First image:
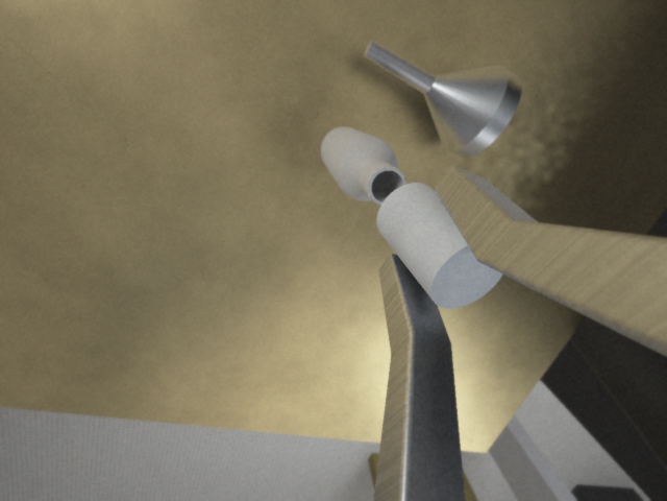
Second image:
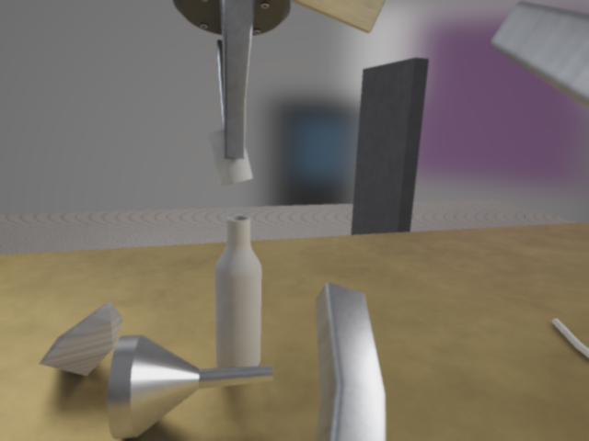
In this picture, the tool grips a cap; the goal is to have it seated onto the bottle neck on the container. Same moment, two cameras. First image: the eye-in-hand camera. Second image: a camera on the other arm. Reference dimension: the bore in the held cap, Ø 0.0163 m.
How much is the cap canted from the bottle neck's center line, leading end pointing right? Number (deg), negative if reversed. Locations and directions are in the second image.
+14
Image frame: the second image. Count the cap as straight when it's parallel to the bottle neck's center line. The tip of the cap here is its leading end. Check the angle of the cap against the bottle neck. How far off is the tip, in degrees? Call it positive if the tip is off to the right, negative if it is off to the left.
+14°
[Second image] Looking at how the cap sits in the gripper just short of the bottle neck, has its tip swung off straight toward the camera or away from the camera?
Its tip has swung 5° toward the camera.
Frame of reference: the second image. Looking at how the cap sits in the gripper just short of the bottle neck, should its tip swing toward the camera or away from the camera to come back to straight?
Its tip should swing 5° away from the camera.
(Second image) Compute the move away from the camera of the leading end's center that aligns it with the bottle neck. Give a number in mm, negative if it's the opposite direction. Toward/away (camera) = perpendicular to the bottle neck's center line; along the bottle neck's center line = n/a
-2.7
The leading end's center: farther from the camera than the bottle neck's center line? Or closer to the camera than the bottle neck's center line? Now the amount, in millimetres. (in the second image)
2.7 mm farther
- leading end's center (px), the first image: (406, 213)
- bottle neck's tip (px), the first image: (387, 186)
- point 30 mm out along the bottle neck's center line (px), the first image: (416, 211)
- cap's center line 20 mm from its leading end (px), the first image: (442, 248)
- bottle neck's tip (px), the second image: (238, 218)
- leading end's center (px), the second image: (236, 181)
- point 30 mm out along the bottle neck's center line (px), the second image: (238, 170)
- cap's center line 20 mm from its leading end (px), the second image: (228, 149)
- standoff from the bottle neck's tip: 22.5 mm
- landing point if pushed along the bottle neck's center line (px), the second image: (236, 217)
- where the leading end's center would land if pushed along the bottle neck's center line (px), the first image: (386, 194)
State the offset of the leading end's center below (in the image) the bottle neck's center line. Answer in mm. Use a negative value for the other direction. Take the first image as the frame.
+3.0
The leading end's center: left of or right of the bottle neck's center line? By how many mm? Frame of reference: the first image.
0.1 mm left
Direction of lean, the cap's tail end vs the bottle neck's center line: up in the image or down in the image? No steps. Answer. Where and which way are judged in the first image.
down
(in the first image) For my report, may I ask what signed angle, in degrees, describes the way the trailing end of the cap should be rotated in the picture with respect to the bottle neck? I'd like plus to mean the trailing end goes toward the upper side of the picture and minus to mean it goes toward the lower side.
+11°
